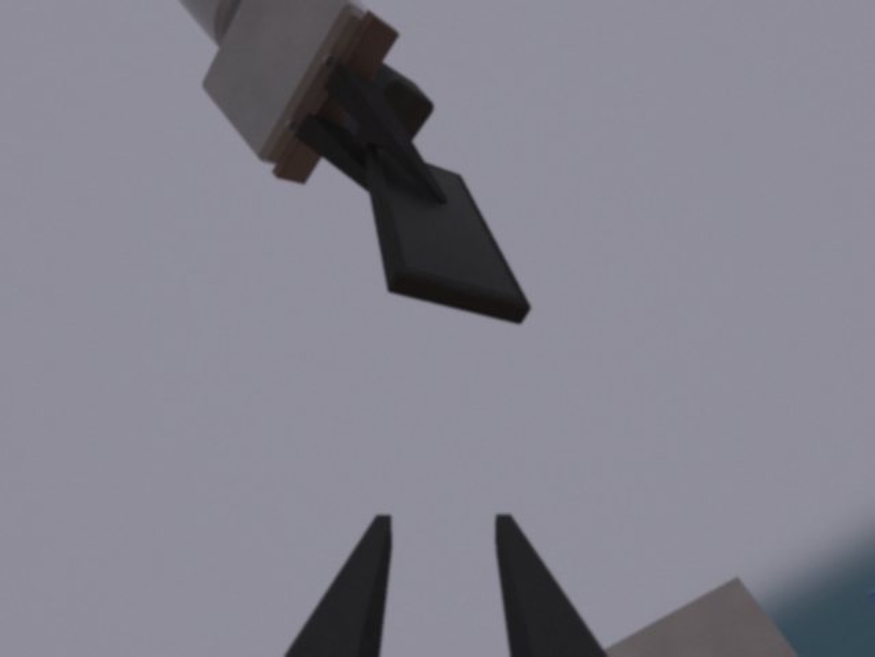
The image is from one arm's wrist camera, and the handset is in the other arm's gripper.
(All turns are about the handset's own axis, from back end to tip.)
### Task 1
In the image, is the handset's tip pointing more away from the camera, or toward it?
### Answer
Toward
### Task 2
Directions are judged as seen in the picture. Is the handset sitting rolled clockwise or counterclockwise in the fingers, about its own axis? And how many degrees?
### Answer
15° counterclockwise
